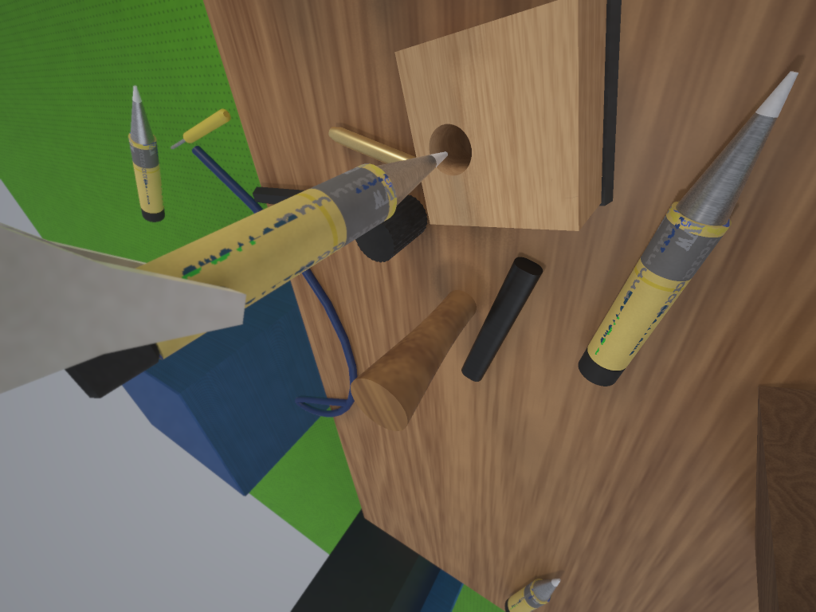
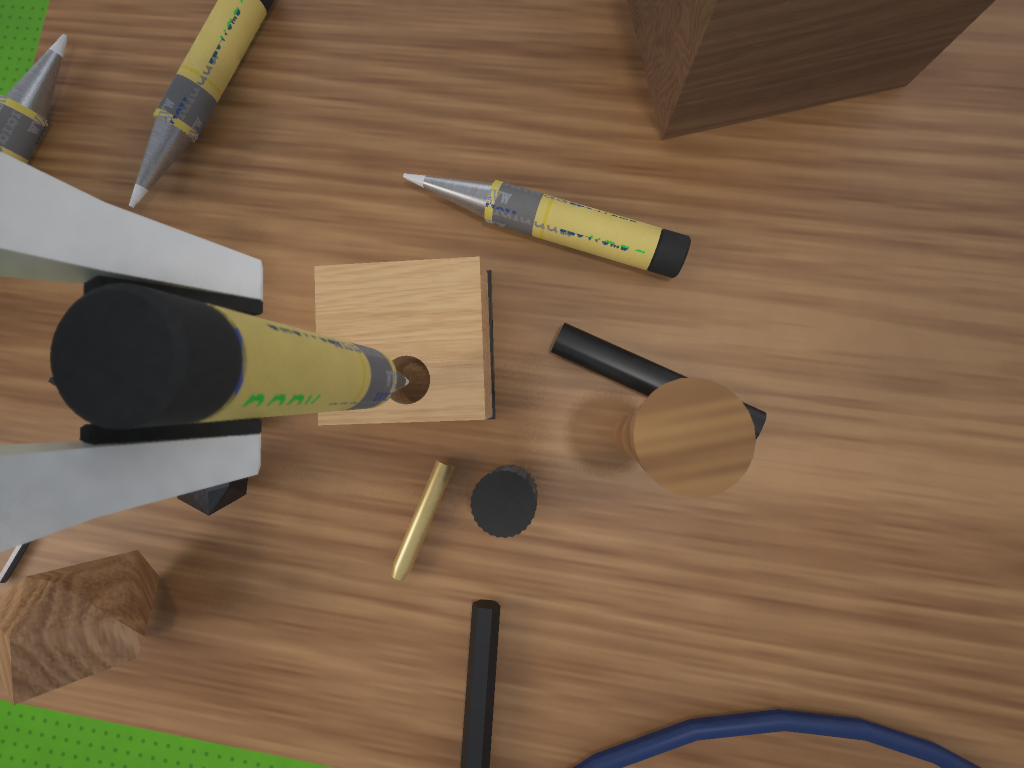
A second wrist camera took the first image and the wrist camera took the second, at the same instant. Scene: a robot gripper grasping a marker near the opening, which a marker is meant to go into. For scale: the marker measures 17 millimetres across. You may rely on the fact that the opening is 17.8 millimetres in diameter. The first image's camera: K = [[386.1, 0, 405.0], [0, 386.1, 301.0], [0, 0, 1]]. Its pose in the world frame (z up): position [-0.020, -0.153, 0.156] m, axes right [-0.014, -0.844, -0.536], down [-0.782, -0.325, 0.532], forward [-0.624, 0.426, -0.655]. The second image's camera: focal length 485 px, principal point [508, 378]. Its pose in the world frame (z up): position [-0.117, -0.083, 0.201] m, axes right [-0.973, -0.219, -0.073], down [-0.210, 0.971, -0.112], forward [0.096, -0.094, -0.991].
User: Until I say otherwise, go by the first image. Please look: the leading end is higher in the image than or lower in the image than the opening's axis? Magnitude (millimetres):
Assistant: 0.4 mm lower
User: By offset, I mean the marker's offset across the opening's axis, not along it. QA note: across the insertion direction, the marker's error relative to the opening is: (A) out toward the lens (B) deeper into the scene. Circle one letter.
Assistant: B
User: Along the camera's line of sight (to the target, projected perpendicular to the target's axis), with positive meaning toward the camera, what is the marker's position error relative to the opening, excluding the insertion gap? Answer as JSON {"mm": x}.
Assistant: {"mm": -1.0}
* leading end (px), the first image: [445, 154]
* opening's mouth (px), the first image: [449, 150]
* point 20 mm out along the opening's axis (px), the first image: [417, 168]
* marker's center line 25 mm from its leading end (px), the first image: [403, 177]
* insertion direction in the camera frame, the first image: [0.60, -0.52, 0.61]
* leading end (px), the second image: [406, 381]
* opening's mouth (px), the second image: [406, 379]
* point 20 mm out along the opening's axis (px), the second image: [388, 378]
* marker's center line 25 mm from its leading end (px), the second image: [384, 379]
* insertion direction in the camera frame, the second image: [0.07, 0.03, 1.00]
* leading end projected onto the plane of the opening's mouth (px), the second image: [408, 382]
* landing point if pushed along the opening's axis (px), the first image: [448, 152]
